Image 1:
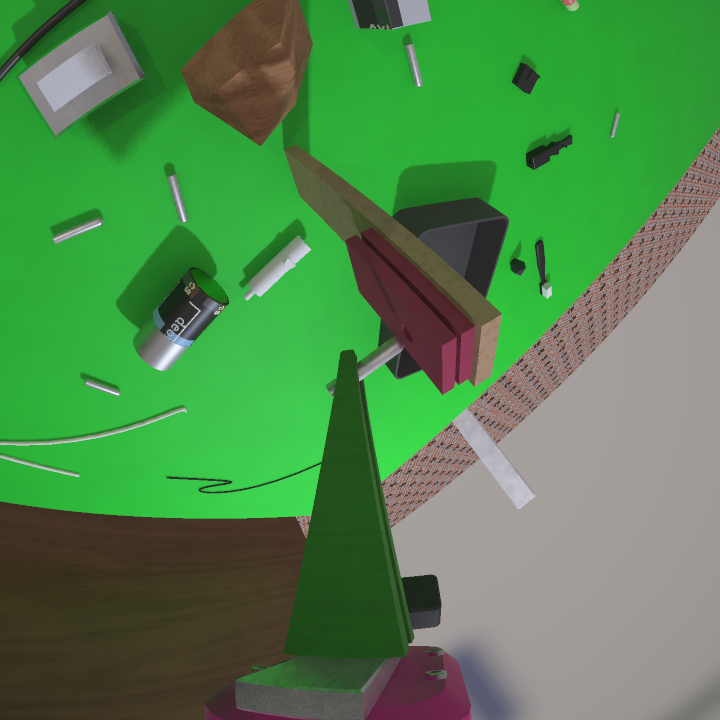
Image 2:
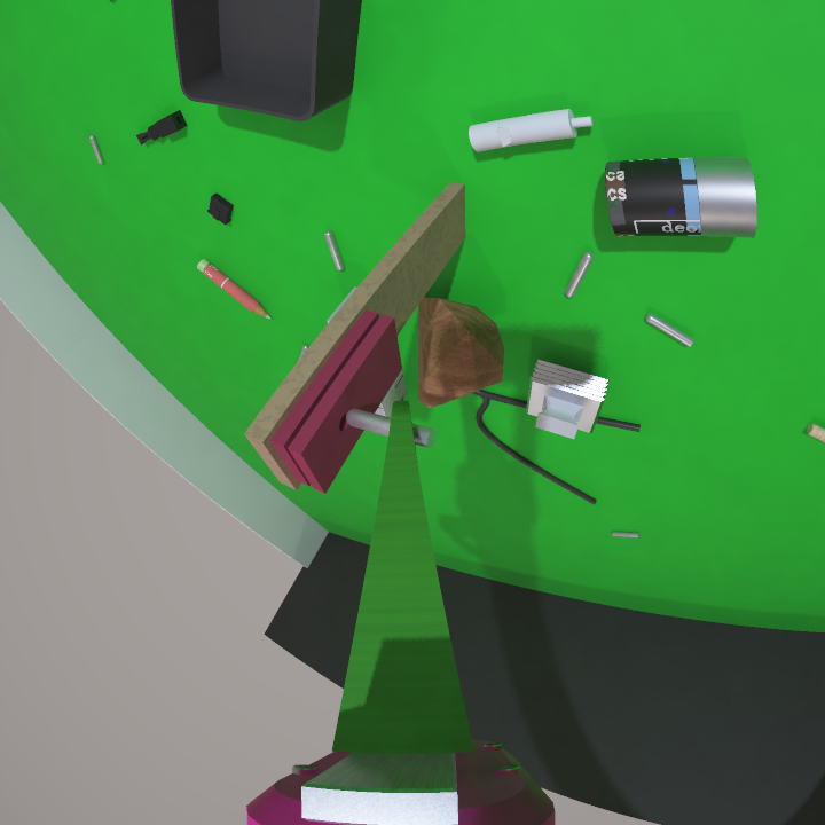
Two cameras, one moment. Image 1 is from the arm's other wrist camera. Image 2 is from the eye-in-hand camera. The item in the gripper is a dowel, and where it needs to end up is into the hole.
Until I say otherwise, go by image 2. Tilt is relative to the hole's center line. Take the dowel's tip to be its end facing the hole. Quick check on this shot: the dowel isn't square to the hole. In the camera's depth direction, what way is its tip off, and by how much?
Away from the camera, 9.8°

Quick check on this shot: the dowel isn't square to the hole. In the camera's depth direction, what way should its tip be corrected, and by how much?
Toward the camera, 9.8°

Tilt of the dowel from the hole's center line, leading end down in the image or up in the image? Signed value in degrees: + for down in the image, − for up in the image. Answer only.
4.3

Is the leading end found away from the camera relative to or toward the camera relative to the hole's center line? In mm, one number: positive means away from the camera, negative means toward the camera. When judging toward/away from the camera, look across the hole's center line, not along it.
-2.6

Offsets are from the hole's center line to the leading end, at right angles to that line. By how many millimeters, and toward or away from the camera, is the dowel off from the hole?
2.6 mm toward the camera.

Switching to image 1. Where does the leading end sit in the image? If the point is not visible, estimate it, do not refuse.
(402, 340)

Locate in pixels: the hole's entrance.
(406, 333)

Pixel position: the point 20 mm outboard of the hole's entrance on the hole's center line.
(355, 362)

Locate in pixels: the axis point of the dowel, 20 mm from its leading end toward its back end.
(355, 373)

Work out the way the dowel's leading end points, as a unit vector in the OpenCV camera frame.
[0.81, -0.59, -0.01]

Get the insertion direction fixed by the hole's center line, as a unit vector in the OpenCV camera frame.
[0.86, -0.49, 0.14]

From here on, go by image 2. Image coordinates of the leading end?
(347, 415)

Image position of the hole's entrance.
(344, 422)

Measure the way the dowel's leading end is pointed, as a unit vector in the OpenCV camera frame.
[-0.86, -0.21, 0.46]

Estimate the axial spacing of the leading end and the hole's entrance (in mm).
1.5

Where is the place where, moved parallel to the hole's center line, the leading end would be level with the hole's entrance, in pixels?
(344, 414)

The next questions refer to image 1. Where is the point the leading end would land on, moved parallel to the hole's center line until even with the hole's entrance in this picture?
(406, 337)

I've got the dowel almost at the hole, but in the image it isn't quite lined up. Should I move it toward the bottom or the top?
top

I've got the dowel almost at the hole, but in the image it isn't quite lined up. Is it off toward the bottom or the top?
bottom

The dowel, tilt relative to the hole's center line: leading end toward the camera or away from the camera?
Toward

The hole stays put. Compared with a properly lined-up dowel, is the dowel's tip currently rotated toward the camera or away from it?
The tip is rotated 8.5° toward the camera.
